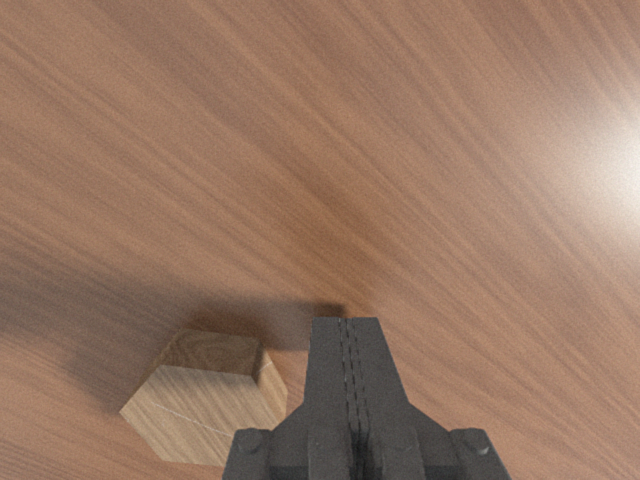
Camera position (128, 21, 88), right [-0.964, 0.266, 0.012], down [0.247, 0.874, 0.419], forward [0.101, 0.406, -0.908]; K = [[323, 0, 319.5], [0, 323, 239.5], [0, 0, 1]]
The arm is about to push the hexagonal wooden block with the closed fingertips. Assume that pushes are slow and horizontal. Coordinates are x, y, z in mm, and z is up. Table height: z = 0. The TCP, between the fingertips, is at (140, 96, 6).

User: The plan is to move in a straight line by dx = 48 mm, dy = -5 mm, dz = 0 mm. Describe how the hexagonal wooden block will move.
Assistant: It slides, and turns counterclockwise by about 35° (seen from above).
